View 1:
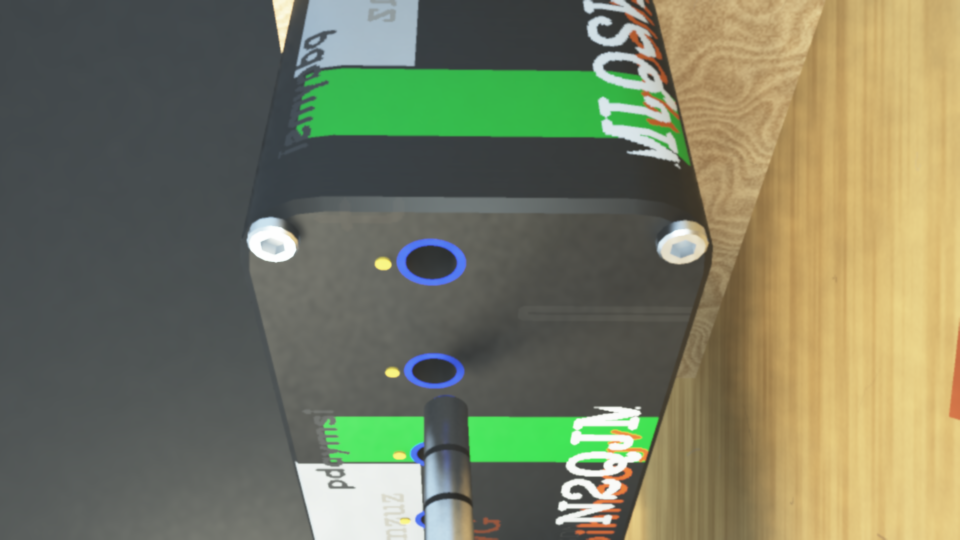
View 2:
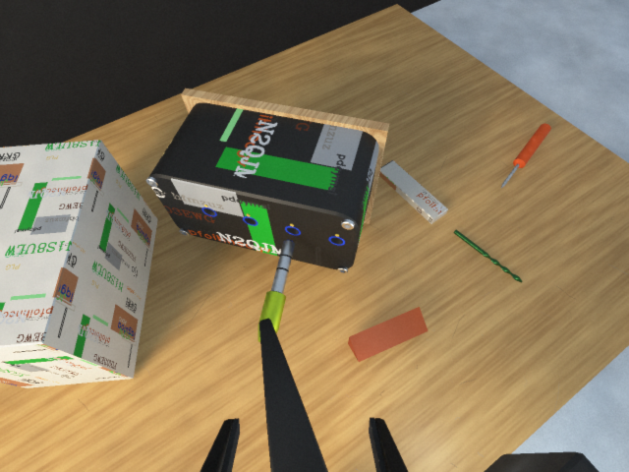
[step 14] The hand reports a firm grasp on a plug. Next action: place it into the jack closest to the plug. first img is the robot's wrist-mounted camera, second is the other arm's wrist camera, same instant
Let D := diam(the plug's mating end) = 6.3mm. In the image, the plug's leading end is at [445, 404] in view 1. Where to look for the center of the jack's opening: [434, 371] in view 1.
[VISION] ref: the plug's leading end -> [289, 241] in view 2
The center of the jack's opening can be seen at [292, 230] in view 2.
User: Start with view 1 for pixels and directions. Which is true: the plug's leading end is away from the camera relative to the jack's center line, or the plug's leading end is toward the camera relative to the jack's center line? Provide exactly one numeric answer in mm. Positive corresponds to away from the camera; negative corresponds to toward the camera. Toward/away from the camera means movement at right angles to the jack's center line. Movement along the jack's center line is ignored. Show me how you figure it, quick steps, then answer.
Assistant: View 1: tip at [445, 404], jack at [434, 371]
View 2: tip at [289, 241], jack at [292, 230]
Let g be the gap along the axis, d the offset away from view 1's camera, and s the offset to the right in view 1
s ≈ 1.7 mm
In view 1 it looks 4.8 mm out along the axis: 0.82 g + 0.57 d = 4.8
In view 2 it looks 0.3 mm across the axis (right is positive): -0.98 d + 0.22 s = 0.3
Solving: g = 5.8 mm, d = 0.1 mm
=> 0.1
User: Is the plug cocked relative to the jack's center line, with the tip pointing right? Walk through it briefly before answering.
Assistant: Tip at [445, 404]
10 mm back along its center line: [447, 463]
If it were straight, that would be at [444, 466]
The difference has a component of 2.6 px right
At about 7.34 px/mm, that's 2.6 / 7.34 = 0.4 mm
Its back end leans asin(0.4 / 10) = 2° that way, so its tip points left
=> No
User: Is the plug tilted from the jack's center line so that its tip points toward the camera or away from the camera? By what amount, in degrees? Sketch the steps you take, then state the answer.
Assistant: If it were straight, the plug would be seen about 57° from end-on
It's seen about 53° from end-on
Its back end leans 57 - 53 = 4° toward the camera, so its tip points away from the camera
=> Away, 4°
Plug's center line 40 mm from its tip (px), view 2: [271, 314]
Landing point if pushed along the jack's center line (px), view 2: [292, 232]
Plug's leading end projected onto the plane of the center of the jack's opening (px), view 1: [446, 371]
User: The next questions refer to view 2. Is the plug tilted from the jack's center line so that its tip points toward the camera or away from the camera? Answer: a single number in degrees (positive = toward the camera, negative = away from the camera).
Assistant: 1
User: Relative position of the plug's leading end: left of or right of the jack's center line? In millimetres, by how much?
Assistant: Right, 0.3 mm
